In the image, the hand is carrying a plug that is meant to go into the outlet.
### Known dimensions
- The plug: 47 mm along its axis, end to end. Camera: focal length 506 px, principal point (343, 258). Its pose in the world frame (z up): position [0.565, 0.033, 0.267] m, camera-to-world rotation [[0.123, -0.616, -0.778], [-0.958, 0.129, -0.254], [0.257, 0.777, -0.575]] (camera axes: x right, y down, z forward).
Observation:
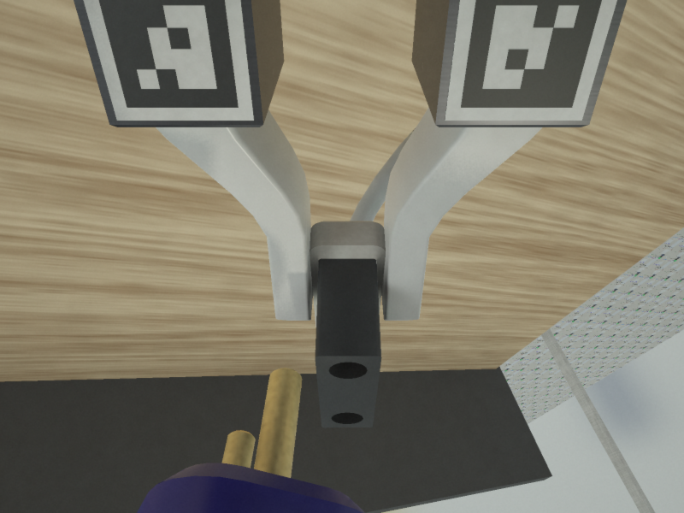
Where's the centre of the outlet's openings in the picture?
(347, 396)
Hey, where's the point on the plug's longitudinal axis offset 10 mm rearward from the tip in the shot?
(250, 475)
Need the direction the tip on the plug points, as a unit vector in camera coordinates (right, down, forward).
[0.04, -0.68, 0.74]
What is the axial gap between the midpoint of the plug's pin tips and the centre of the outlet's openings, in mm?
3.5
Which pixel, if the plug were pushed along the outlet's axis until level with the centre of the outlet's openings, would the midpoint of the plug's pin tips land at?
(264, 385)
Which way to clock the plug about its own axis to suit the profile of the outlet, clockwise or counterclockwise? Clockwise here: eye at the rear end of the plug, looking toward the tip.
Counterclockwise
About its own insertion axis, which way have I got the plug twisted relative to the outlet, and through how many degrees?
Clockwise, through 26 degrees.
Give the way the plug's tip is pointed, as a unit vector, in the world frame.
[-0.15, -0.31, -0.94]
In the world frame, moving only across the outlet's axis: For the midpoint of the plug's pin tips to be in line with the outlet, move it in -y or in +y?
-y
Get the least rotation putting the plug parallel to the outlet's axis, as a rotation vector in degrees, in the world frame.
[3, -9, 2]
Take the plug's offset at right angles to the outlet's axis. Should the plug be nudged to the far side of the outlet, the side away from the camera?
Yes
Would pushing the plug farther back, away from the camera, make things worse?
No
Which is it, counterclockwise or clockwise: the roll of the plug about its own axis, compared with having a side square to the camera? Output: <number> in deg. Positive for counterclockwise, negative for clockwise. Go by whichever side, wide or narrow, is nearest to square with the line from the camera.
-15
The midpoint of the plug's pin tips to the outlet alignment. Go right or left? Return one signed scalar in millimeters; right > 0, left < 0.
12.9
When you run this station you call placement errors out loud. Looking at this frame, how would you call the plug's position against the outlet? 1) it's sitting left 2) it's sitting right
1
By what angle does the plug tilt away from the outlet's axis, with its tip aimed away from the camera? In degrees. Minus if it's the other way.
9
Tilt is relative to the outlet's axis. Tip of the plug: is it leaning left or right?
Right.
